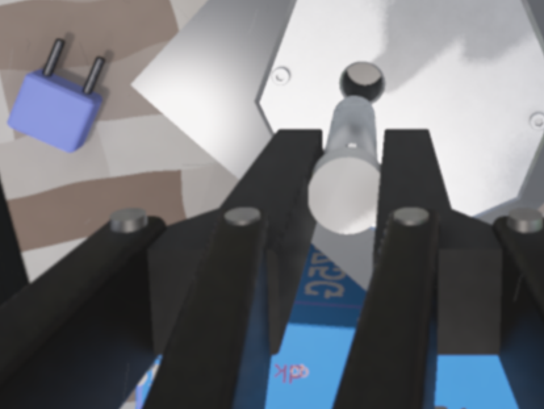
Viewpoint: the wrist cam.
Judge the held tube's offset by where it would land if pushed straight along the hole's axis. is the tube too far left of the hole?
yes
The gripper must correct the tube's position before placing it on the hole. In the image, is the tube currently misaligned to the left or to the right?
To the left
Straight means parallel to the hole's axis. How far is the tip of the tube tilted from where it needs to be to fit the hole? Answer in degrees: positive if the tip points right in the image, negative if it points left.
-2°
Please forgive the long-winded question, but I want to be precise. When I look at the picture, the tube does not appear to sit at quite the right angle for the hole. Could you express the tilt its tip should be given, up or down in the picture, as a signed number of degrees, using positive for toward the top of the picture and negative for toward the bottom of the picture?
+2°
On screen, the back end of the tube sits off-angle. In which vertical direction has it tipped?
Up
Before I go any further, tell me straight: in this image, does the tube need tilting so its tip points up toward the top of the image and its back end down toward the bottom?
Yes
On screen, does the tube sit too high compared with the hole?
No
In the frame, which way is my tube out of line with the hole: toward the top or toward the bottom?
bottom
